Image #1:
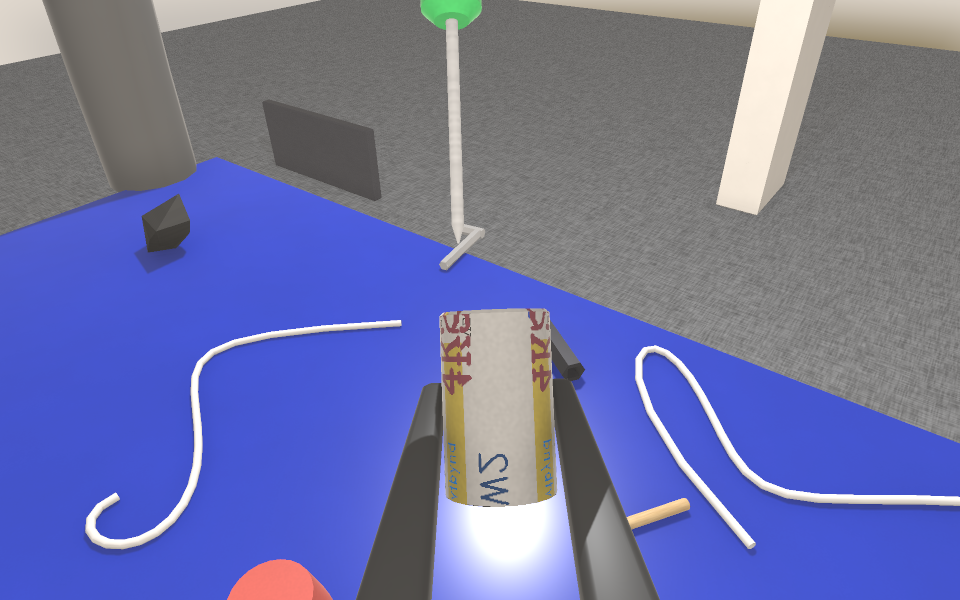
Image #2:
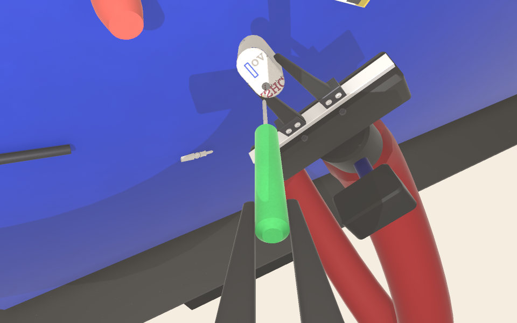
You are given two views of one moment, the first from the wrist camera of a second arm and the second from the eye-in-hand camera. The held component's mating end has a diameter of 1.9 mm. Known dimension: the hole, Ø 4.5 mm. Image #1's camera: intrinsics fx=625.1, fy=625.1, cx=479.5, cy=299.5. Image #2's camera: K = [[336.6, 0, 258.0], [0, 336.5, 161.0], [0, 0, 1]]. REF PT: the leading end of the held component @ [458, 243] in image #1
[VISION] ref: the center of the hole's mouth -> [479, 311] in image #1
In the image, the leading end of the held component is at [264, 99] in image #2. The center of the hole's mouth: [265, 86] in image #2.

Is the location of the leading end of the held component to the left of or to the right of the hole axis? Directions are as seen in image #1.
left
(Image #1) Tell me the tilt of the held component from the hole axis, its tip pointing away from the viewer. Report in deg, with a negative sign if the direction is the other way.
-1
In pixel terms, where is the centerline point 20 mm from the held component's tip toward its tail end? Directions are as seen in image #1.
[454, 117]
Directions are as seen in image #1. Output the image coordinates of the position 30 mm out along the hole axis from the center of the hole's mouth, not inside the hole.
[472, 123]
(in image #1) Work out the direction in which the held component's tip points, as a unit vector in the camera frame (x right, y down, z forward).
[0.03, 1.00, -0.06]
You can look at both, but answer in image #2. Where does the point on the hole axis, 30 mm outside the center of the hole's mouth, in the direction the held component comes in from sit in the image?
[267, 110]
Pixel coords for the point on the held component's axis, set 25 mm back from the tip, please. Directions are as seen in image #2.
[265, 121]
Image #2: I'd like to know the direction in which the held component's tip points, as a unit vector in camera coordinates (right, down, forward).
[-0.01, -0.54, 0.84]
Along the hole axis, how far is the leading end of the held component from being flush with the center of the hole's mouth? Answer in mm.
10.7 mm
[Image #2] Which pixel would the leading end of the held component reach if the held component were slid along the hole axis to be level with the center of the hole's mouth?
[263, 91]
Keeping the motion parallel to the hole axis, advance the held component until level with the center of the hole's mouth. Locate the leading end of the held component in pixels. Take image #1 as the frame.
[460, 311]
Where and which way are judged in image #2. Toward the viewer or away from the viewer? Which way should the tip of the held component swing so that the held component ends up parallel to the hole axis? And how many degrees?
1° toward
